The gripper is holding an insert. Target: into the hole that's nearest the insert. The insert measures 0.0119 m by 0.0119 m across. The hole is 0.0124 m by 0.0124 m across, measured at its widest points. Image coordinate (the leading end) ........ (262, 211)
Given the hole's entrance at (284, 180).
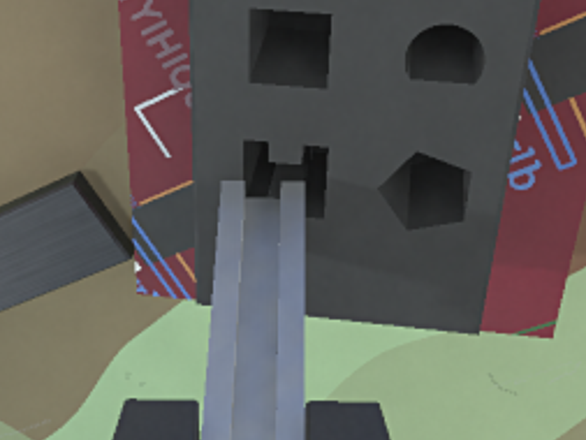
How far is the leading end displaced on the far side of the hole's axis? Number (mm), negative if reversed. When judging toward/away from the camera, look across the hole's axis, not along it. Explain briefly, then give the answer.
Leading end at (262, 211), hole at (284, 180)
Gap along the axis ≈ 1.9 mm
Pushed straight in, it lands at (264, 204)
Its miss has a component of 28.3 px to the far side
Scale that way ≈ 5.64 px/mm
Offset = 28.3 / 5.64 = 5.0 mm
Final answer: 5.0
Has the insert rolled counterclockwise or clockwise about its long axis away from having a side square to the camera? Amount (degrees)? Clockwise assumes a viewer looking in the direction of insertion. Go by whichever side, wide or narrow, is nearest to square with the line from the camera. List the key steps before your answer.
Across its leading end, its midline runs from (222, 210) to (302, 212)
Square to the camera, that would run from (222, 209) to (302, 212)
So it's rolled about 1° counterclockwise
Final answer: Counterclockwise, 1°
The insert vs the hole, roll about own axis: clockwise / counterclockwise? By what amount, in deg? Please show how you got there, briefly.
Across its leading end, its midline runs from (222, 210) to (302, 212)
Matched to the hole, that would run from (222, 210) to (302, 212)
So it's rolled about 0°
Final answer: 0°
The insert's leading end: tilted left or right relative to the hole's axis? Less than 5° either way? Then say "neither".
Left
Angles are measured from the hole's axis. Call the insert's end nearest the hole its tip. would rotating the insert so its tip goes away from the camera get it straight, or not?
yes
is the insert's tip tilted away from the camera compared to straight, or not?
no
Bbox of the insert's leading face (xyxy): [221, 180, 304, 240]
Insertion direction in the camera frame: [0.16, -0.58, 0.80]
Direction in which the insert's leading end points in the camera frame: [0.04, -0.72, 0.70]
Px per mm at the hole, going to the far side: 5.8
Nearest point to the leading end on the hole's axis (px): (282, 186)
